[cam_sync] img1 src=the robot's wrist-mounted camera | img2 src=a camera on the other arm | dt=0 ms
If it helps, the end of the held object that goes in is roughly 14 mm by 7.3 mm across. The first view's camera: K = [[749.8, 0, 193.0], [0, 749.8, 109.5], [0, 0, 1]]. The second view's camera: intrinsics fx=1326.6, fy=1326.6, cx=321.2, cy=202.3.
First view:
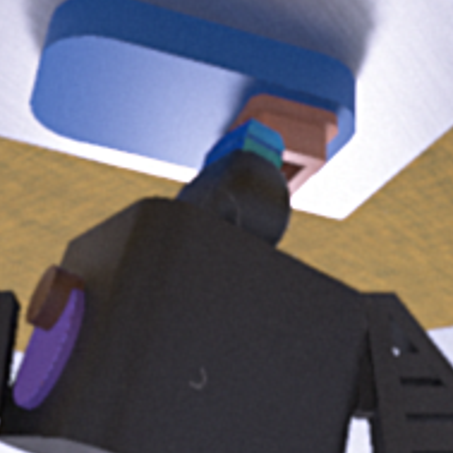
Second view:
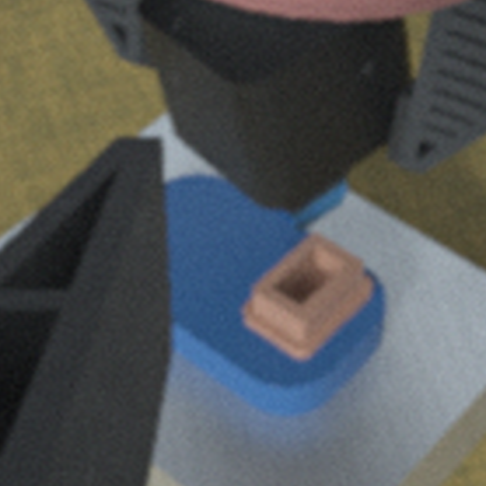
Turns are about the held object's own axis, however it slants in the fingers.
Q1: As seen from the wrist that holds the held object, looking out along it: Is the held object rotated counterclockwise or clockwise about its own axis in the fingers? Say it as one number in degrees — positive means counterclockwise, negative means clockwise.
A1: -29
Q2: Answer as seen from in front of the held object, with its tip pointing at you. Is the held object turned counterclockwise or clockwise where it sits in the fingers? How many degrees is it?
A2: 29 deg counterclockwise
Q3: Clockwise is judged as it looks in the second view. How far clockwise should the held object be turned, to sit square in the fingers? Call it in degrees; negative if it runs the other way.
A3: -29
